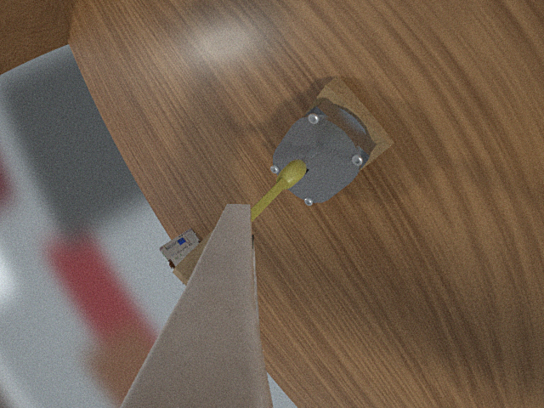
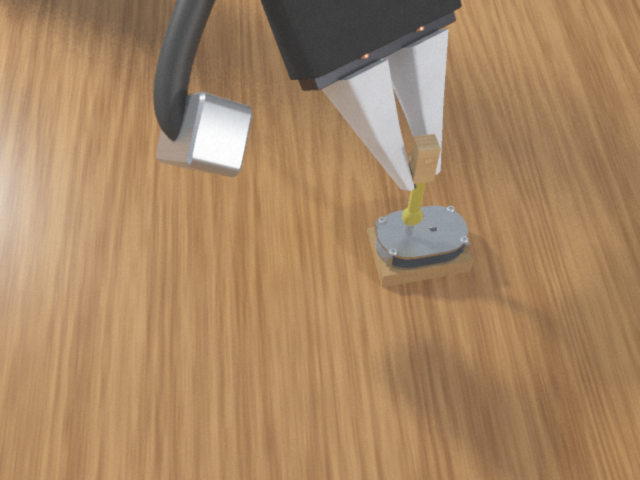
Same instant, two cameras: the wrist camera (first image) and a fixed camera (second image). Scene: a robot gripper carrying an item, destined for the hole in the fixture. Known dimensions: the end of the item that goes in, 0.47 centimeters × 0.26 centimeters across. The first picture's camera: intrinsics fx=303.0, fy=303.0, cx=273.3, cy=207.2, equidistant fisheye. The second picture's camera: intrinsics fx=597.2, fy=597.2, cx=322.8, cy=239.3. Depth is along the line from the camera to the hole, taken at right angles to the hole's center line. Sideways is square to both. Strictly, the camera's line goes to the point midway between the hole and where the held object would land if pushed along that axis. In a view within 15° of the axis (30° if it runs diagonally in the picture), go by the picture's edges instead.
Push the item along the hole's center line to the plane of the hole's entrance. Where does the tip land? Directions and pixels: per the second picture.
(408, 237)

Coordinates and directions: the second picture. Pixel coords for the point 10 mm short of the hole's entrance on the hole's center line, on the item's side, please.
(436, 218)

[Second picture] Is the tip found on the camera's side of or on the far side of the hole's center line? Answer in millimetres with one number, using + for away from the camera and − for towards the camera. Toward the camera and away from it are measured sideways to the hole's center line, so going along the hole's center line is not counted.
-9.8

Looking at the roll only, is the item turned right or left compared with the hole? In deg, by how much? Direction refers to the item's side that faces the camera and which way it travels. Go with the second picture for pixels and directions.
Hard to tell from this view: somewhere between 11° left and 19° right. I'd look again from closer, or from another side.

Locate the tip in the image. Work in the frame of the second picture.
(408, 234)

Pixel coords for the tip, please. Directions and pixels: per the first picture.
(314, 151)

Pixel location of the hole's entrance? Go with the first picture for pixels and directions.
(304, 170)

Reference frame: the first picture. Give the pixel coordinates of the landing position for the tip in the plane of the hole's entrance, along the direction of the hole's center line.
(316, 148)

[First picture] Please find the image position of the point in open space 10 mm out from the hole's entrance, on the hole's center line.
(292, 183)

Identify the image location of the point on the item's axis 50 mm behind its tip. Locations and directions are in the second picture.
(420, 175)

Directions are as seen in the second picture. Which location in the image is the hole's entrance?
(433, 229)

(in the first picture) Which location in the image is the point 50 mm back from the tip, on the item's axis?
(235, 231)

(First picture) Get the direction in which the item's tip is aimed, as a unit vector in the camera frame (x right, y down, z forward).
[0.59, -0.63, 0.51]
